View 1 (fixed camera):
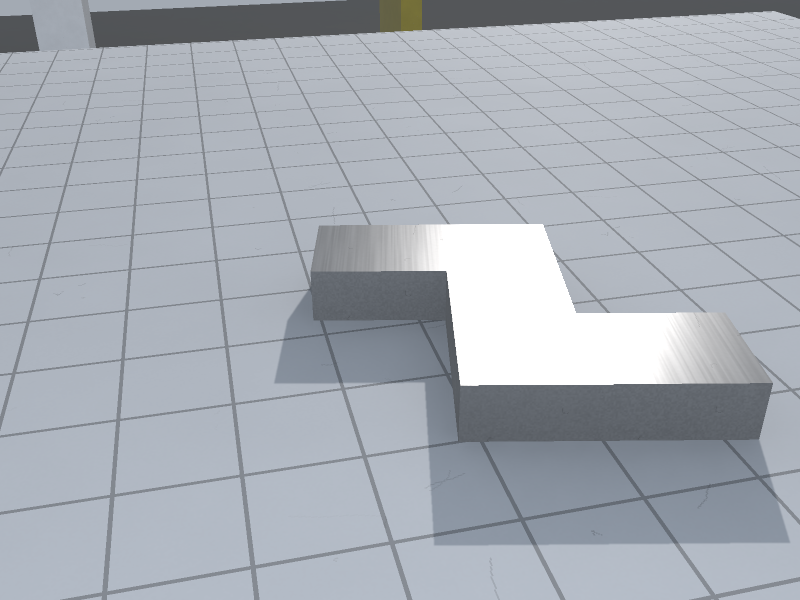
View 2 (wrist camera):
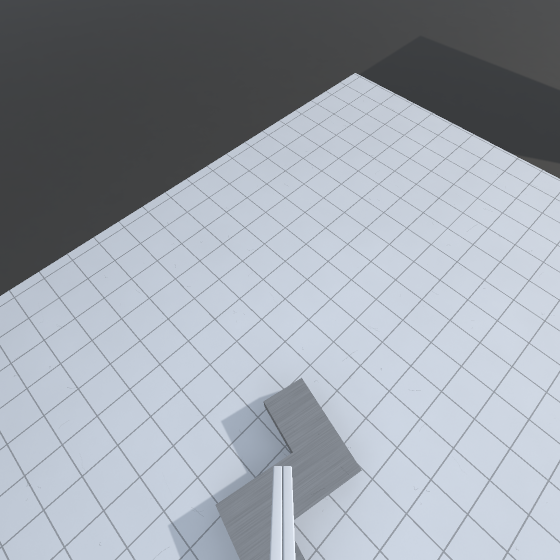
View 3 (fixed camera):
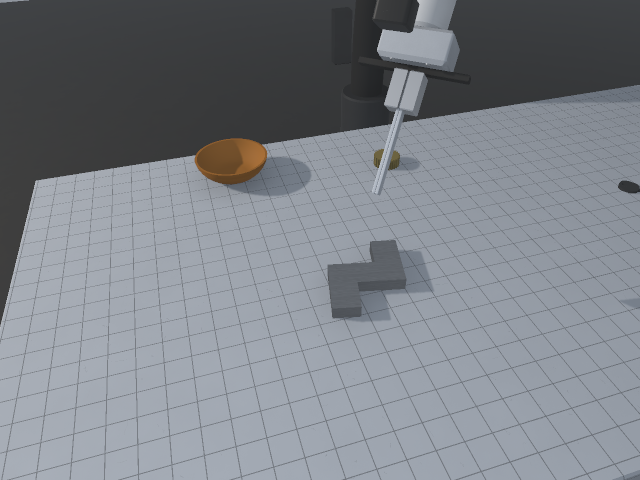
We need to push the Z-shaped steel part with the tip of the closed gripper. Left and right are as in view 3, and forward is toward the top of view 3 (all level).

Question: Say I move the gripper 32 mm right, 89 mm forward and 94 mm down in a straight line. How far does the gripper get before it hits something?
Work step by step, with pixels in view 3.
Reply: Path of the gripper's tip: [375, 194] to [391, 215]
Height above the table: 118 mm to 24 mm
Nothing is in the way.
Answer: All the way
